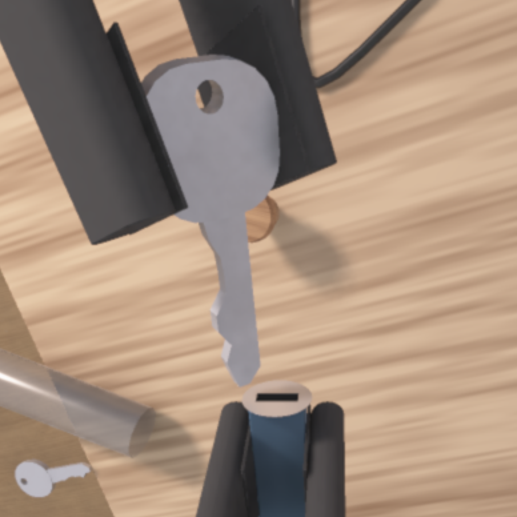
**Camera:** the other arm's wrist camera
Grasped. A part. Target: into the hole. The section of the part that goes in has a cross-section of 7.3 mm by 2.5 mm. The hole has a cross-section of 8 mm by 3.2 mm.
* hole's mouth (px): (277, 397)
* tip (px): (241, 382)
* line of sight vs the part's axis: 53.5°
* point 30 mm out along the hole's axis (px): (266, 237)
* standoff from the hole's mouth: 3.1 mm
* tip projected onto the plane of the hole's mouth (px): (243, 396)
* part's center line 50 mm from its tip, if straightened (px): (207, 67)

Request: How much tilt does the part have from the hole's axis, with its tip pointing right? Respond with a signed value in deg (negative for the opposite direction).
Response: 0.8

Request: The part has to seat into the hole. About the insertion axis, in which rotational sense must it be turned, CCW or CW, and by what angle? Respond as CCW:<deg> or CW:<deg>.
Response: CW:34.4

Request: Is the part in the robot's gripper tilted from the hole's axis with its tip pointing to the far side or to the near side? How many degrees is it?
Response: far side, 7.4°

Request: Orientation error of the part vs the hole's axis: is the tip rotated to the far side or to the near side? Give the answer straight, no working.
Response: far side
